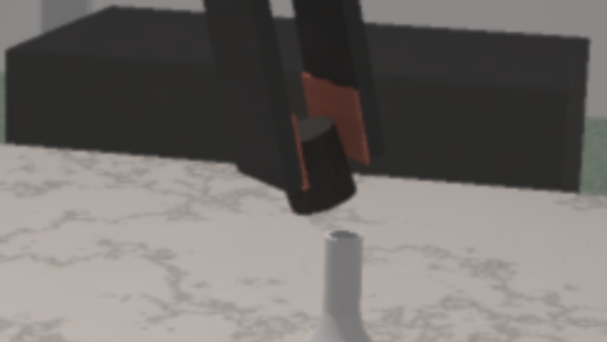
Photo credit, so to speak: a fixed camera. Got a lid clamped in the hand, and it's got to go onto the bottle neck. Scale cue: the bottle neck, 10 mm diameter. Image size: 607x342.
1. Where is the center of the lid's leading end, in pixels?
(324, 199)
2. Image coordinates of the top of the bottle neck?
(344, 234)
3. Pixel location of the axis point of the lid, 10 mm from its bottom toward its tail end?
(311, 163)
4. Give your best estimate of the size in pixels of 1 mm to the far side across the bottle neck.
1.0
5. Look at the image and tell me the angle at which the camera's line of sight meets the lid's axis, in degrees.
70.1°
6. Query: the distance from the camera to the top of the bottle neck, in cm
45.8 cm
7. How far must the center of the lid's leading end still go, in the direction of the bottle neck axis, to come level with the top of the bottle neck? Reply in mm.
12 mm
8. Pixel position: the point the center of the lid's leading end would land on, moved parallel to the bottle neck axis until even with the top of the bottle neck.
(322, 244)
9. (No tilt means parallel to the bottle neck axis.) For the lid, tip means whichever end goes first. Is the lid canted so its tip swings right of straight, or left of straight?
Right
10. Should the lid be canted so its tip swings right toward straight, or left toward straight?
Left
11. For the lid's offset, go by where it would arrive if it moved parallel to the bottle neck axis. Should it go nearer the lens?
No
